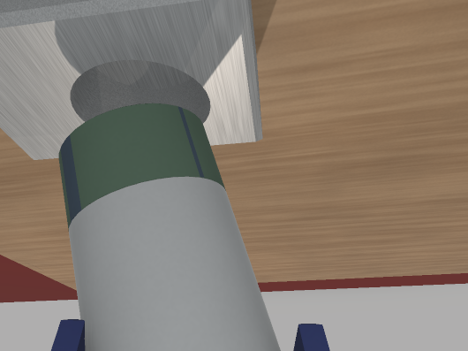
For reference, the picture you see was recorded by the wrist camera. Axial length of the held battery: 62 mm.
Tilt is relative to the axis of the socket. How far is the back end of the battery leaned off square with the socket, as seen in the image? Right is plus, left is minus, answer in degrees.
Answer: 16°
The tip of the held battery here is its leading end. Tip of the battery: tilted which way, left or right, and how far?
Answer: 16° to the left
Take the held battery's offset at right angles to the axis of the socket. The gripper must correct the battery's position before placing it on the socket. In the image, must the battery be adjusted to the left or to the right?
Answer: To the right
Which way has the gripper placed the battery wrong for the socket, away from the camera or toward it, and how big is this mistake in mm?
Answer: Toward the camera, 5.1 mm.
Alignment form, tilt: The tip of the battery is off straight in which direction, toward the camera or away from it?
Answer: The tip is off straight by 3° away from the camera.
